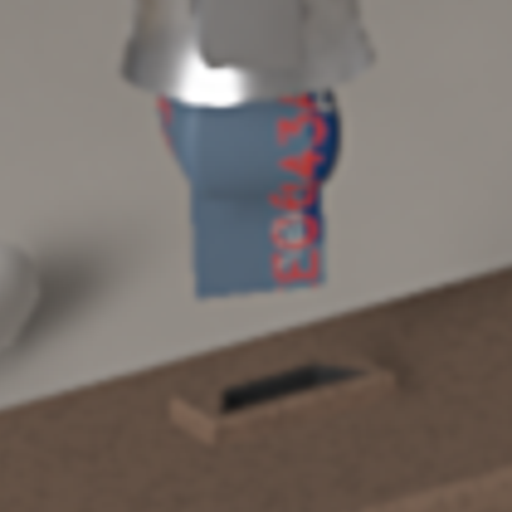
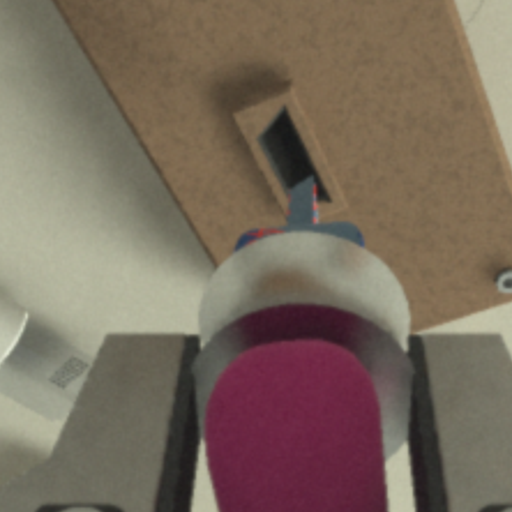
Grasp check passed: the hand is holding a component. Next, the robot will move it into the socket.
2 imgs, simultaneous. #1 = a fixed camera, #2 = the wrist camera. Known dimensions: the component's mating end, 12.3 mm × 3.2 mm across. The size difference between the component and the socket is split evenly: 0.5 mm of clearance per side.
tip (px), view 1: [257, 287]
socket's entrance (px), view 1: [282, 384]
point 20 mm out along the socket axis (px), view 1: [265, 185]
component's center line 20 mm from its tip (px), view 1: [248, 82]
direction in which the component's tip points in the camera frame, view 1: [0.06, 0.93, 0.37]
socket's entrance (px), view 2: [290, 162]
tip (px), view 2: [305, 218]
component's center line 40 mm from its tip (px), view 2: [303, 448]
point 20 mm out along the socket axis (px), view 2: [291, 250]
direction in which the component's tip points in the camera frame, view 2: [0.00, -0.60, 0.80]
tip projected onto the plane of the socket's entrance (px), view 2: [304, 173]
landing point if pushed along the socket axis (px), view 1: [266, 393]

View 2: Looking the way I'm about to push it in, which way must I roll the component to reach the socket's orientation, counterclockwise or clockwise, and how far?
Counterclockwise, 17°.

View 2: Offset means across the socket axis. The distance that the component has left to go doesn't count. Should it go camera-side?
Yes.

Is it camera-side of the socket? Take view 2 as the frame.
No.

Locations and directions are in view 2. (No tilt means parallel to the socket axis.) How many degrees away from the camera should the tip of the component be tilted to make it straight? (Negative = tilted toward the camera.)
-2°

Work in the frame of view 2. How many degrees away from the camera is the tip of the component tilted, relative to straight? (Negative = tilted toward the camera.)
2°

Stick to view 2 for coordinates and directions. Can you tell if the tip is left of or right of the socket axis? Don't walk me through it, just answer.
right

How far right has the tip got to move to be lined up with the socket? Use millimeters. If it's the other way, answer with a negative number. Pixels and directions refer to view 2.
-1.8

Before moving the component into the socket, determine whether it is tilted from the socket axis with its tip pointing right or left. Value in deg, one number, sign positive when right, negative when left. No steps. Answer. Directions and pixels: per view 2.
1

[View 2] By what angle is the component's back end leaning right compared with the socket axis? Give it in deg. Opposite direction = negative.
-1

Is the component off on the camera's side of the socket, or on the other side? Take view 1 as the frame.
the camera's side

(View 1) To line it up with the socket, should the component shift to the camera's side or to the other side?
the other side
